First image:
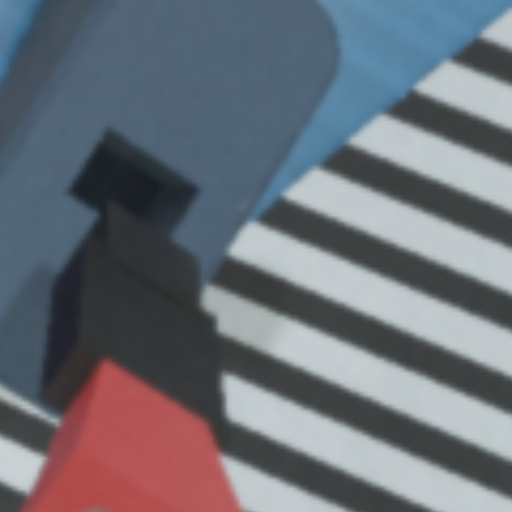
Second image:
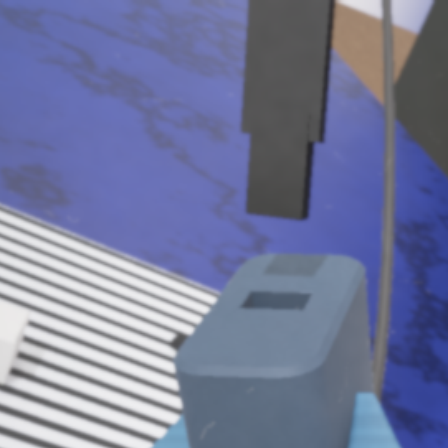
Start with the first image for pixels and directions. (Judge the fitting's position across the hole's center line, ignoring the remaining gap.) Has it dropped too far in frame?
Yes
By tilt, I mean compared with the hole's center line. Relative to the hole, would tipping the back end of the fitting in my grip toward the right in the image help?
Yes
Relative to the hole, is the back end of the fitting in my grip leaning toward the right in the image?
No
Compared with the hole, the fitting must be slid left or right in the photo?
Right
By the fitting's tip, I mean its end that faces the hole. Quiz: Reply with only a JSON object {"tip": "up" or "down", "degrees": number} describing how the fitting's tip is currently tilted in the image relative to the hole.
{"tip": "up", "degrees": 12}
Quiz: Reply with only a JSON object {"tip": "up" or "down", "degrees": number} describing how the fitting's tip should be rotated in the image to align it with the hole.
{"tip": "down", "degrees": 12}
